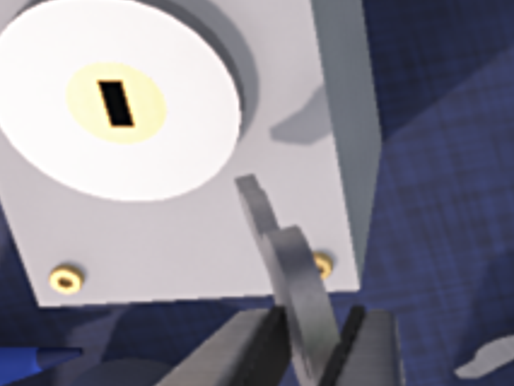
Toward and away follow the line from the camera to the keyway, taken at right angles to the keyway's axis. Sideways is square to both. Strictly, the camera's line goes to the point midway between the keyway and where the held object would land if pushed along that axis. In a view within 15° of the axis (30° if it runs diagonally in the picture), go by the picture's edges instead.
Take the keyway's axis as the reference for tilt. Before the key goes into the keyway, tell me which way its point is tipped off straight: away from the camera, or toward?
Away
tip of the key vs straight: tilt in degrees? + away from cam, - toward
+13°
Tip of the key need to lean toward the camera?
Yes
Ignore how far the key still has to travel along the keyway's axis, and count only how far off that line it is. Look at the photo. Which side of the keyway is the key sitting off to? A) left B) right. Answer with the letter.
B
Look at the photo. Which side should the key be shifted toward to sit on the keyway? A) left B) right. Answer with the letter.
A
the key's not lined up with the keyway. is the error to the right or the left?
to the right
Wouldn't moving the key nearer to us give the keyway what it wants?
Yes
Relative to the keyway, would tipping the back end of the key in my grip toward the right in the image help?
No
